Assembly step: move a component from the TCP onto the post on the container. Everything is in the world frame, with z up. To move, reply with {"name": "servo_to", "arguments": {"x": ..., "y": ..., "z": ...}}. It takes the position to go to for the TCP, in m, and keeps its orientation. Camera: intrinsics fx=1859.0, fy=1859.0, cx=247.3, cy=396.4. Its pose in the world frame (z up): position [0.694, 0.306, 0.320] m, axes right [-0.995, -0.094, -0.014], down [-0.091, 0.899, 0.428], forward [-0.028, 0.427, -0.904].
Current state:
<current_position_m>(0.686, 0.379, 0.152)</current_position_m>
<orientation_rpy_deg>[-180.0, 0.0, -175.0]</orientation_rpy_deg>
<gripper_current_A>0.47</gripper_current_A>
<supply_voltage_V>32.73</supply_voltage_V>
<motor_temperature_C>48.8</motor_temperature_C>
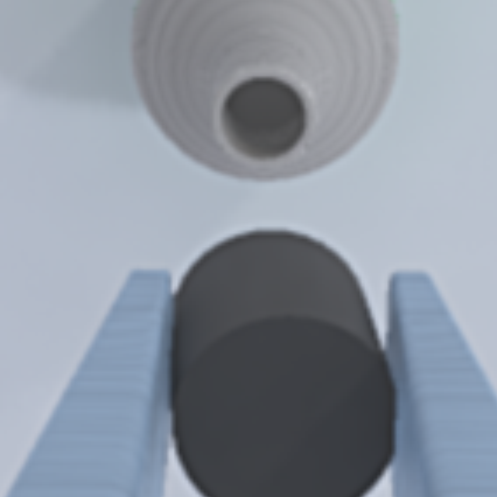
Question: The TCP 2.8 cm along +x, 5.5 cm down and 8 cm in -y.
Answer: {"name": "servo_to", "arguments": {"x": 0.714, "y": 0.299, "z": 0.097}}

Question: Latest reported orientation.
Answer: [-180.0, 0.0, -175.0]

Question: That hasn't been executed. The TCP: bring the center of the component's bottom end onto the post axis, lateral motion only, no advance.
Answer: {"name": "servo_to", "arguments": {"x": 0.687, "y": 0.380, "z": 0.152}}
